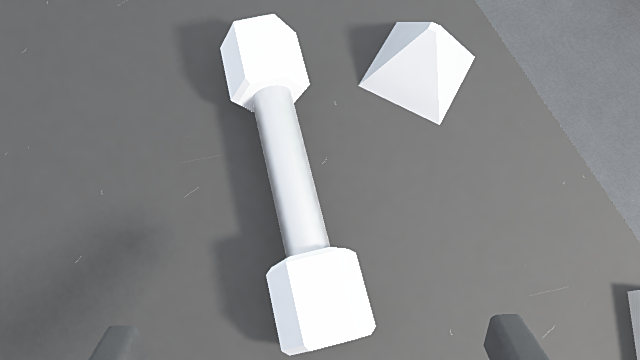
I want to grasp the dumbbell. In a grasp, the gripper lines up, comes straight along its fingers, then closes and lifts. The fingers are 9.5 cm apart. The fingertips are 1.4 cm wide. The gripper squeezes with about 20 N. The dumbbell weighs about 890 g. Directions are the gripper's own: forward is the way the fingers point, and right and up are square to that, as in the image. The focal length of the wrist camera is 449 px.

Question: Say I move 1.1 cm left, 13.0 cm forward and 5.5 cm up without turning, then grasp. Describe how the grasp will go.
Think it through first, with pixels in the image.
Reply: Open fingertips: [181, 32] and [386, 28]
Their height above the table: 8.6 cm
Way in: clear.
Between the pads: nothing. They close 6.0 cm short of it.
Answer: The fingers miss it, and close on air.

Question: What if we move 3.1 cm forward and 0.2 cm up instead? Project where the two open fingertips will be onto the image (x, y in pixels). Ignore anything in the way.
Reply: [171, 261] and [455, 253]
